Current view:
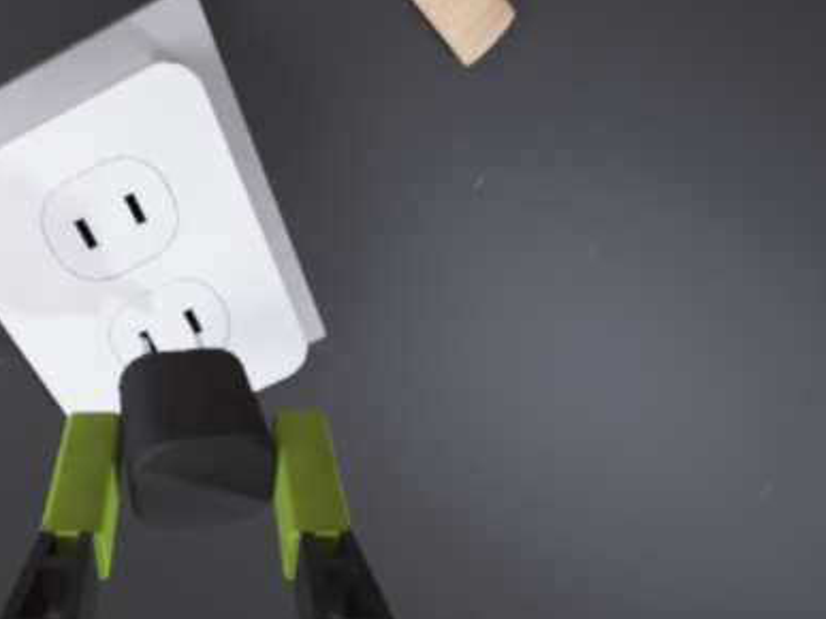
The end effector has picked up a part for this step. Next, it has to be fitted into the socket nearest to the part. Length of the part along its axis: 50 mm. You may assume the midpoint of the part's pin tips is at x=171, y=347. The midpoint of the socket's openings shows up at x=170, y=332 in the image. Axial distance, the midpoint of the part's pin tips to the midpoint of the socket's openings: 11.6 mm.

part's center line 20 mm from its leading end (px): x=183, y=395
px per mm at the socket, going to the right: 3.9
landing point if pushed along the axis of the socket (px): x=166, y=325
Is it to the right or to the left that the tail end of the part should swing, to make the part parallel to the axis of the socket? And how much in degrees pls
1° left
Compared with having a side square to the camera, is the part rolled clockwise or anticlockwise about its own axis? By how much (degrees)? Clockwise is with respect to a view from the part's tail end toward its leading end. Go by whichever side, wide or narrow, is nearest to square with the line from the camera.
11° clockwise
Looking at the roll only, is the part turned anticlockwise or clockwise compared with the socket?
clockwise
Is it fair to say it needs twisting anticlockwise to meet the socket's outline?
Yes
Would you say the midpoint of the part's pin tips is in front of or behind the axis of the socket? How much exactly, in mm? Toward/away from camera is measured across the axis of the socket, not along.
2.0 mm in front
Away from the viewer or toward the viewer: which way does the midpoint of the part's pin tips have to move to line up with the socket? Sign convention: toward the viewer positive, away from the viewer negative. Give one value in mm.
-2.0
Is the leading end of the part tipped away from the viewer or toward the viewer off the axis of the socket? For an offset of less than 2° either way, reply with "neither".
toward
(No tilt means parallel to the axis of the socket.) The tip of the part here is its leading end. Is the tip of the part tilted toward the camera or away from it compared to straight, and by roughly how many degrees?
Toward the camera, 4°
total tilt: 5°
